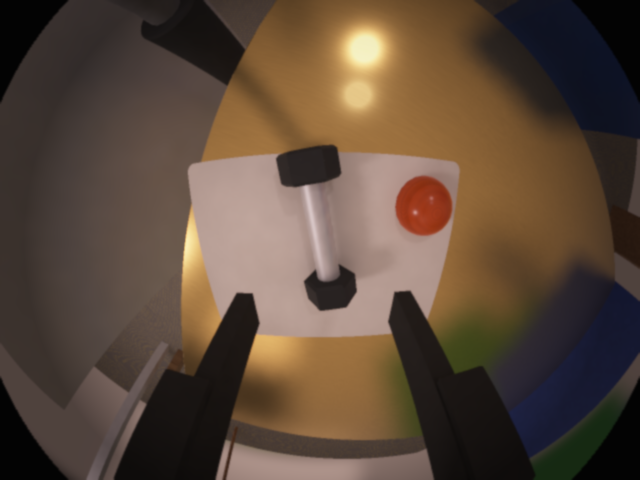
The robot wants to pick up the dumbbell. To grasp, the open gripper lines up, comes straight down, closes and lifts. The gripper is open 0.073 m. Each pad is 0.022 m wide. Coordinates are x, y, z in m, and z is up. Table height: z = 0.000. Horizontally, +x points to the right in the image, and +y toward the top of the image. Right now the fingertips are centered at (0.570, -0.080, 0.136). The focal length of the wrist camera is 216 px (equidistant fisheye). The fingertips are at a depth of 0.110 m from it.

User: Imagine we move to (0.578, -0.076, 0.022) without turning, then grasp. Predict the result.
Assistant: It's held firmly, and lifts cleanly.

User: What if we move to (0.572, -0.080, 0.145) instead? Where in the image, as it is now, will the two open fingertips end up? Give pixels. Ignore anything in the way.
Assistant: (255, 320) and (397, 318)

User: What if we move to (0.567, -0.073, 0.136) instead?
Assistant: (248, 298) and (387, 297)

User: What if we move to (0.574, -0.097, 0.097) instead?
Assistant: (278, 292) and (378, 291)

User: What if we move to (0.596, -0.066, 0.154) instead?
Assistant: (299, 313) and (453, 303)

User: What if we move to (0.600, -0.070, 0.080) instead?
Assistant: (314, 251) and (409, 249)

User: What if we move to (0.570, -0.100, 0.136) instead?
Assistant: (262, 333) and (384, 332)

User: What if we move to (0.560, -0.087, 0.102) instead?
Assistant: (255, 285) and (361, 285)

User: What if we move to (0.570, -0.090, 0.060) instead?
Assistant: (280, 261) and (365, 260)
